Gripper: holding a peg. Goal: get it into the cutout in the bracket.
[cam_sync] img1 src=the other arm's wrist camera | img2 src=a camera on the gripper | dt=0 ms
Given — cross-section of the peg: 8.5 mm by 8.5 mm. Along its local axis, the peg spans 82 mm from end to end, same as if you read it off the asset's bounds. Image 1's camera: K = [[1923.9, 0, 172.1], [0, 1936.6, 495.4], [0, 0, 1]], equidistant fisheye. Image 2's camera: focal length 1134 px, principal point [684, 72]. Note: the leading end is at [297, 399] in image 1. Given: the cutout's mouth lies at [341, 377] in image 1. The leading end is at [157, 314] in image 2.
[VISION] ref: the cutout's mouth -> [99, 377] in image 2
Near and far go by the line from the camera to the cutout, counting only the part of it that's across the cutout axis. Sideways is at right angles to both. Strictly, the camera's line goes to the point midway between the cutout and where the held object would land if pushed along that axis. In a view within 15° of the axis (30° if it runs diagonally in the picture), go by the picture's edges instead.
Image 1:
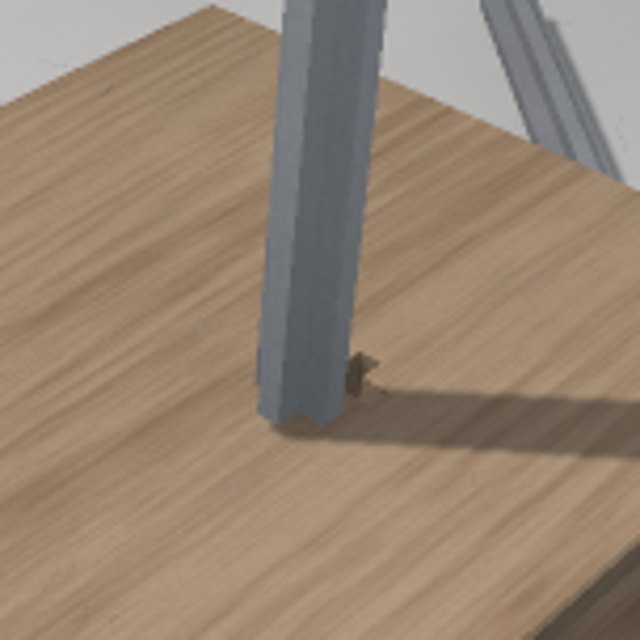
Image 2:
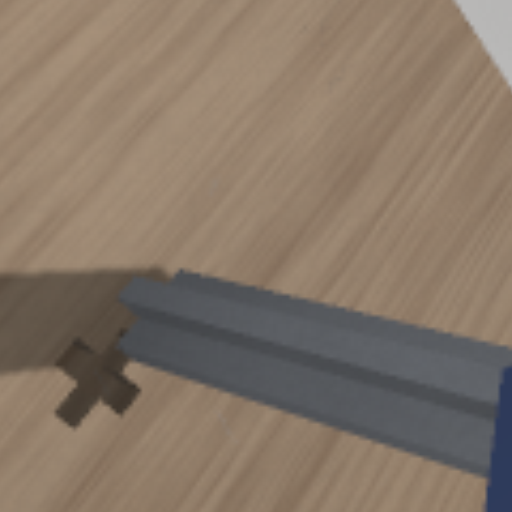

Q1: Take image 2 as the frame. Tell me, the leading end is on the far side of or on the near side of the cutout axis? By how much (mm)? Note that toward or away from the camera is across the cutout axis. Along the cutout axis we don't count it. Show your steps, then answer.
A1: Image 2: leading end at [157, 314], cutout at [99, 377]
Image 1: leading end at [297, 399], cutout at [341, 377]
Let g be the gap along the axis, d the offset away from image 2's camera, and s the offset downward in image 2
s ≈ -6.6 mm
In image 2 it looks 2.0 mm out along the axis: 0.56 g + 0.83 d + 0.04 s = 2.0
In image 1 it looks -2.2 mm out along the axis: 0.8 g + 0.2 d + 0.57 s = -2.2
Solving: g = 1.5 mm, d = 1.7 mm
So: far side, 1.7 mm

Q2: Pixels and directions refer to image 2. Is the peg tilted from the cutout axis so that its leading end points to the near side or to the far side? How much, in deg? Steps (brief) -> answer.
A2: If it were straight, the peg would be seen about 35° from end-on
It's seen about 33° from end-on
Its rear end leans 35 - 33 = 2° to the near side, so its leading end points to the far side
So: far side, 2°

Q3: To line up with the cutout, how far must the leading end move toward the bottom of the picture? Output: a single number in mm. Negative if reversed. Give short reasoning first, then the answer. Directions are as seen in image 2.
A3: Leading end at [157, 314], cutout at [99, 377]
Gap along the axis ≈ 1.4 mm
Pushed straight in, it lands at [148, 311]
Its miss has a component of 77.7 px toward the top of the picture
Scale that way ≈ 11.81 px/mm
Offset = 77.7 / 11.81 = 6.6 mm
So: 6.6

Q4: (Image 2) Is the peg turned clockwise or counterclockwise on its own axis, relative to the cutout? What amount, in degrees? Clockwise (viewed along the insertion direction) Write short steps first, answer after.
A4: Across its leading end, its midline runs from [124, 353] to [188, 276]
Matched to the cutout, that would run from [124, 353] to [188, 276]
So it's rolled about 0°
So: 0°

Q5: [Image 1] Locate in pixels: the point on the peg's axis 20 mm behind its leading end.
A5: [315, 217]

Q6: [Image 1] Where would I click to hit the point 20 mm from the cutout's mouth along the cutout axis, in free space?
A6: [350, 198]

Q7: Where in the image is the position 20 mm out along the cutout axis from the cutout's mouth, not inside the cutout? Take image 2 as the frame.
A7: [241, 425]

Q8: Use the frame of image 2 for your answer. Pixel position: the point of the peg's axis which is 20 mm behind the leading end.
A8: [292, 352]

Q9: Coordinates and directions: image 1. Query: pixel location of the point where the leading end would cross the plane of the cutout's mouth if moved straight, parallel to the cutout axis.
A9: [297, 411]

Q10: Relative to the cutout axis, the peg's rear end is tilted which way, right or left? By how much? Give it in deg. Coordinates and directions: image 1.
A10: right, 3°

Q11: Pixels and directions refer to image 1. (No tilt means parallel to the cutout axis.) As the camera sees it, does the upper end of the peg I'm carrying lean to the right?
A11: Yes
